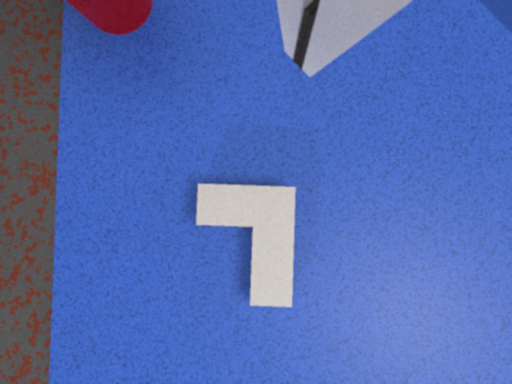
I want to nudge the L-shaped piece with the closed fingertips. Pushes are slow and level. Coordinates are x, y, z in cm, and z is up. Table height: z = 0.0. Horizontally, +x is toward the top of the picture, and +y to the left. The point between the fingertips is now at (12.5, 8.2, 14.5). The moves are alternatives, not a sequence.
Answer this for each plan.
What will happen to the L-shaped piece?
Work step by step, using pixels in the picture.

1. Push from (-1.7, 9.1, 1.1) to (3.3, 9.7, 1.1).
Center of mass: (257, 232)
Path: (270, 344) to (261, 268)
The line of the push goes through the center of mass.
That leaves almost no lever to turn it.
Answer: It slides along with almost no turn.

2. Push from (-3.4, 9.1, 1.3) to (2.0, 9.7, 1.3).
Center of mass: (257, 232)
Path: (270, 372) to (261, 287)
Looking along the push, its line passes 0.1 cm left of the center of mass.
That leaves almost no lever to turn it.
Answer: It slides along with almost no turn.

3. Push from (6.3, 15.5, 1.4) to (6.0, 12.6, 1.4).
Center of mass: (257, 232)
Path: (173, 223) to (217, 227)
Looking along the push, its line passes 0.1 cm left of the center of mass.
That leaves almost no lever to turn it.
Answer: It slides along with almost no turn.
